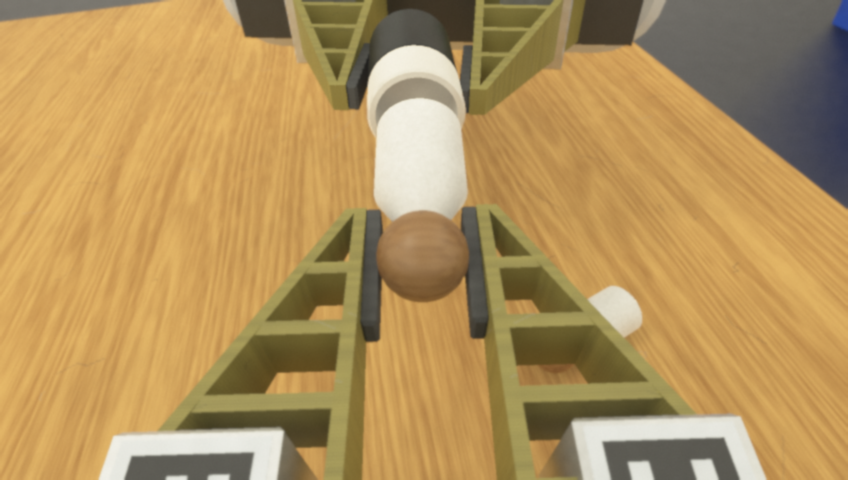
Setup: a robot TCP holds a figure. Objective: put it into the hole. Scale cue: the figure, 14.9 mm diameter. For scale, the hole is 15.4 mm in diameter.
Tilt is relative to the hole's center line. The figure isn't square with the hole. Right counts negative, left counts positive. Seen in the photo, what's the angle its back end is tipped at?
3°

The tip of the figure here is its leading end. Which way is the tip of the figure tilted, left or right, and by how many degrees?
Right, 3 degrees

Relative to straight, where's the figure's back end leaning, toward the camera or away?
It's leaning away from the camera.

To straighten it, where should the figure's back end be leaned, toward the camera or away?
It should be leaned toward the camera.

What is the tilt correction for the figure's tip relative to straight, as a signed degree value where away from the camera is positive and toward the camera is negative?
+7°
